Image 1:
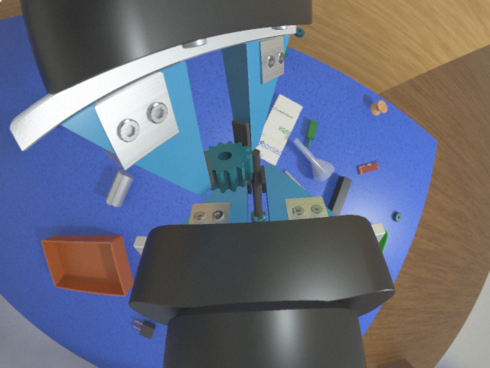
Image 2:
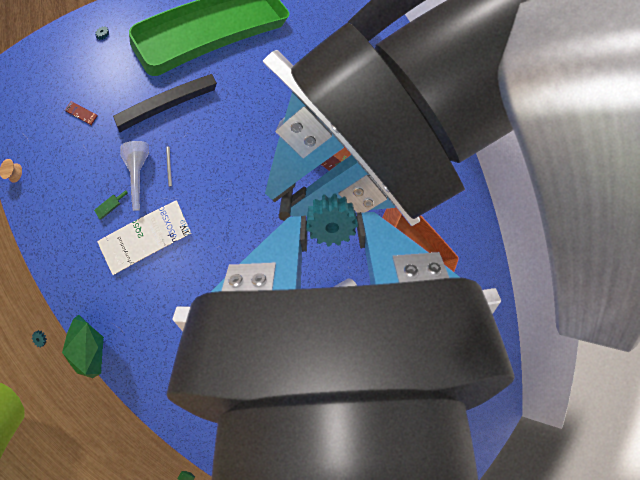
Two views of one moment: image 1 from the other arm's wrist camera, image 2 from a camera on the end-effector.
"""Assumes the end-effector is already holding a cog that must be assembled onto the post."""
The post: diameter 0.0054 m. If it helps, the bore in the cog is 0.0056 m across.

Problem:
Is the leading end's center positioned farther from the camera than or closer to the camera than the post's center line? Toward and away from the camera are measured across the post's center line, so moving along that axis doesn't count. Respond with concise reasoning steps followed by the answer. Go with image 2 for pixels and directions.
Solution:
Image 2: leading end at (331, 213), post at (284, 216)
Image 1: leading end at (228, 174), post at (254, 152)
Let g be the gap along the axis, d the offset away from image 2's camera, and s the offset to the right in image 2
s ≈ 20.7 mm
In image 2 it looks -3.8 mm out along the axis: 0.6 g + 0.79 d - 0.11 s = -3.8
In image 1 it looks -11.4 mm across the axis (right is positive): -0.72 d - 0.7 s = -11.4
Solving: g = 3.1 mm, d = -4.3 mm
So: Closer
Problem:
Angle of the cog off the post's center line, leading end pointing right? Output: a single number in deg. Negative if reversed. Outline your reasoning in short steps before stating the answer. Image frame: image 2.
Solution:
Leading end at (331, 213)
10 mm back along its center line: (332, 228)
If it were straight, that would be at (332, 228)
The difference has a component of 0.3 px left
At about 2.45 px/mm, that's 0.3 / 2.45 = 0.1 mm
Its back end leans asin(0.1 / 10) = 1° that way, so its leading end points right
So: 1
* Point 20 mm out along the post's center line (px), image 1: (251, 115)
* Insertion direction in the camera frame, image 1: [0.09, 0.70, 0.71]
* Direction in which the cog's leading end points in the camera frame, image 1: [0.09, 0.71, 0.70]
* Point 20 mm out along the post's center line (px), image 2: (280, 246)
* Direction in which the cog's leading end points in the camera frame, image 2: [-0.01, -0.68, 0.74]
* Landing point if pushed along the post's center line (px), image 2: (330, 209)
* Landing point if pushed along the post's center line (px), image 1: (229, 179)
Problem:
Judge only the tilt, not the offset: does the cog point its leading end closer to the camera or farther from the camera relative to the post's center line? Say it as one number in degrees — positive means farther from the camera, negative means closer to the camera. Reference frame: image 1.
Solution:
-1
